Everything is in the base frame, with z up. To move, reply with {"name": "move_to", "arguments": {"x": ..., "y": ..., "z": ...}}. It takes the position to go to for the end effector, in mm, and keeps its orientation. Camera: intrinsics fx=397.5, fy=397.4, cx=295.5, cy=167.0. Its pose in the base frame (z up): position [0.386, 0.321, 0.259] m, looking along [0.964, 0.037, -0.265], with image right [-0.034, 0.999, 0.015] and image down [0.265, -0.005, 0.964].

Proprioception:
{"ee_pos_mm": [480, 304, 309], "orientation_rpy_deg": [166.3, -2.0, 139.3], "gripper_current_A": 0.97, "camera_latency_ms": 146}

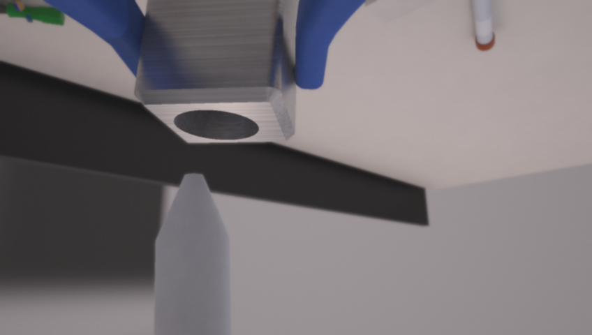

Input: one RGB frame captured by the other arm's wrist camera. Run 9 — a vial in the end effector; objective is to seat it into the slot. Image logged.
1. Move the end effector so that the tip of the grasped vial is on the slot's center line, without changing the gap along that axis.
{"name": "move_to", "arguments": {"x": 479, "y": 308, "z": 309}}
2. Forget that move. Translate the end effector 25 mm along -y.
{"name": "move_to", "arguments": {"x": 480, "y": 279, "z": 309}}
